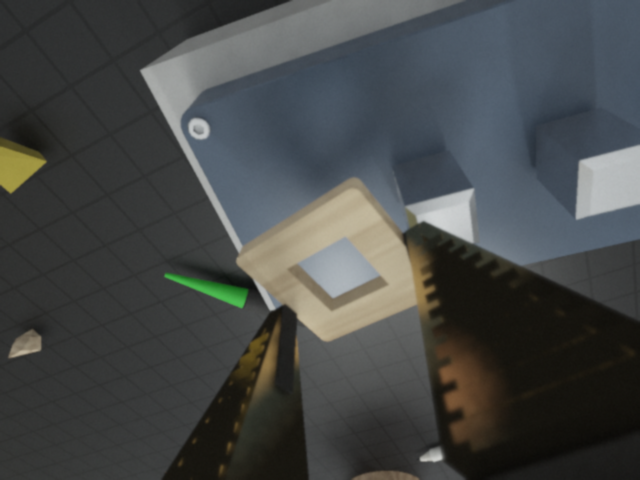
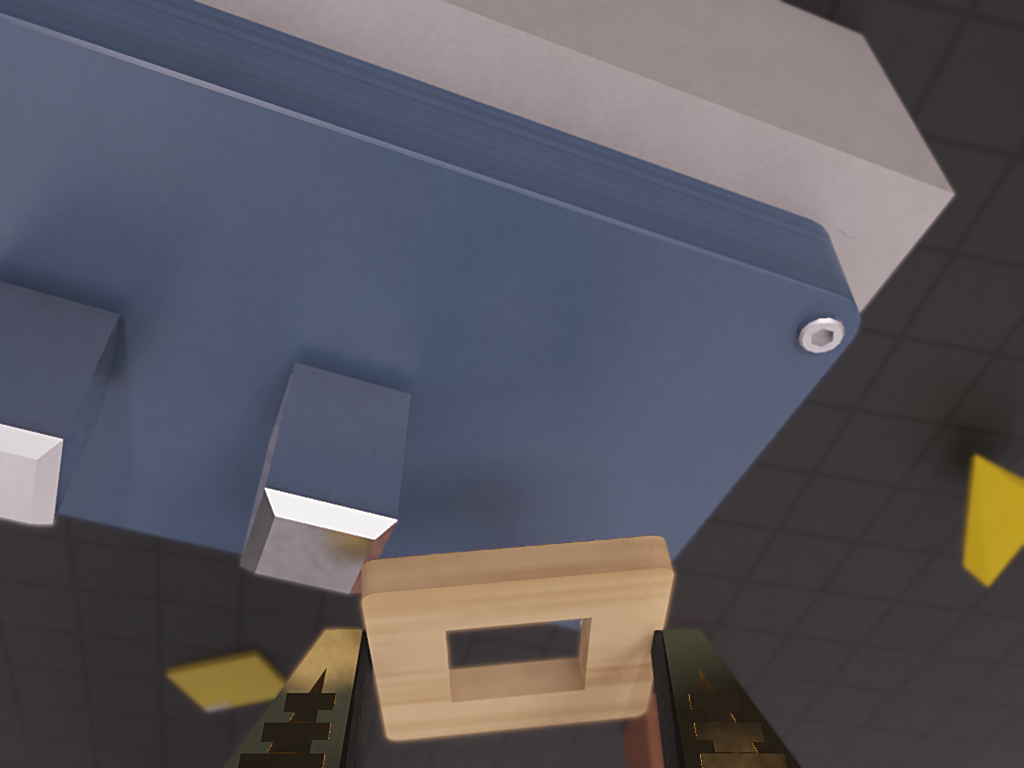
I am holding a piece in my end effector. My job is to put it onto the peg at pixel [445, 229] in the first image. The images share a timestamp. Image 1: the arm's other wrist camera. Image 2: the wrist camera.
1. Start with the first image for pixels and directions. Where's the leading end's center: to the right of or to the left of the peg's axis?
left
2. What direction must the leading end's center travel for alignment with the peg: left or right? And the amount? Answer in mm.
right, 26 mm
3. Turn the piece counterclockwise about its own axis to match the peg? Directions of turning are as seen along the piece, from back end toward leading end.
no
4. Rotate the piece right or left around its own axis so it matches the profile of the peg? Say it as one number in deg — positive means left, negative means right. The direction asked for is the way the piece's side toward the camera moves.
-21
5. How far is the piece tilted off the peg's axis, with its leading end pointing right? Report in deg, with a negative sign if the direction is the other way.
+6
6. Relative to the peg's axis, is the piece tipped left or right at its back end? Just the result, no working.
left
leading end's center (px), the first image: (339, 263)
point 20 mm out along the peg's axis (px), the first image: (470, 286)
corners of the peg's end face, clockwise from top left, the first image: (416, 215), (468, 202), (473, 243), (424, 254)
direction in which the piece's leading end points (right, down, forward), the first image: [0.11, -0.61, 0.78]
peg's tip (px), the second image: (313, 556)
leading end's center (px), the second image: (514, 628)
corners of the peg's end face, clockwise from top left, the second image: (275, 515), (374, 539), (348, 594), (254, 573)
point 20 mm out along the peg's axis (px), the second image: (286, 707)
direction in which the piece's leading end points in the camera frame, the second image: [-0.11, -0.70, 0.70]
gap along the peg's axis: 4 mm
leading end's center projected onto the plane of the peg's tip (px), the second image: (514, 604)
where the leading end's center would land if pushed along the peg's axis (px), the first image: (338, 254)
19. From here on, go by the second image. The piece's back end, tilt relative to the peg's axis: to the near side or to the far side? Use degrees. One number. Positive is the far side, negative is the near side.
+1
